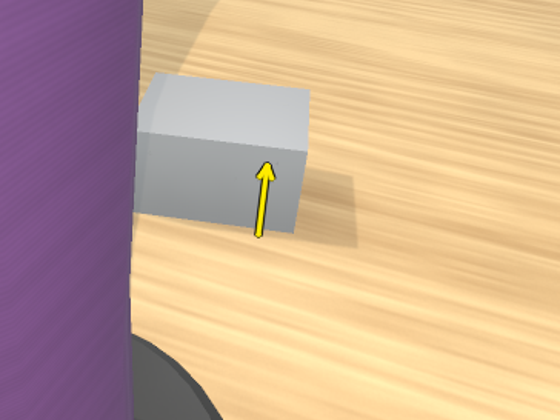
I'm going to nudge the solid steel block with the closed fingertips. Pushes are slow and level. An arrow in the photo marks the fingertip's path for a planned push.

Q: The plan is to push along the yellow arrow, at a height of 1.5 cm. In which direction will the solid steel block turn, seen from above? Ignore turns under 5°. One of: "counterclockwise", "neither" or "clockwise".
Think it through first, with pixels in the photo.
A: The push goes from (258, 234) to (267, 165).
In the photo, it goes mostly up.
The center of mass is at (222, 150).
The push's line passes right of the center of mass.
Pushing up, right of the center of mass, turns it counterclockwise.
Answer: counterclockwise
